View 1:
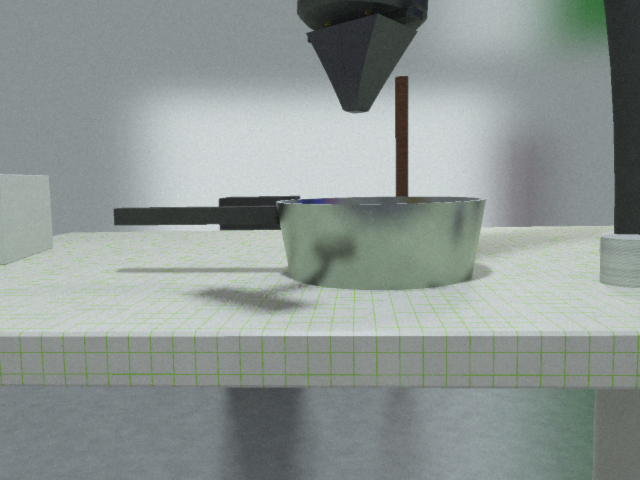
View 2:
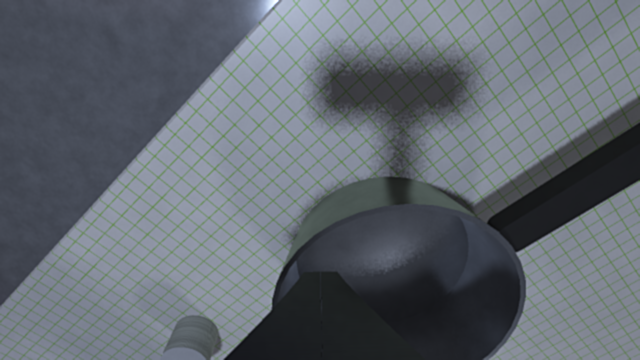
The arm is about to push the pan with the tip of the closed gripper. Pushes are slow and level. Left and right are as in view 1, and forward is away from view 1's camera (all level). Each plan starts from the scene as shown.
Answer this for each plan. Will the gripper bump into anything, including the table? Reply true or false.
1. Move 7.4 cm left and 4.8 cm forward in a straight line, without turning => false
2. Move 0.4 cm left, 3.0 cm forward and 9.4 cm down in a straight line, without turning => true
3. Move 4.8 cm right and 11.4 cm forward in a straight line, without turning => false
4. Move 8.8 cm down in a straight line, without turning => true
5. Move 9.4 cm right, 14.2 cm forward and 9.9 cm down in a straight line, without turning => true
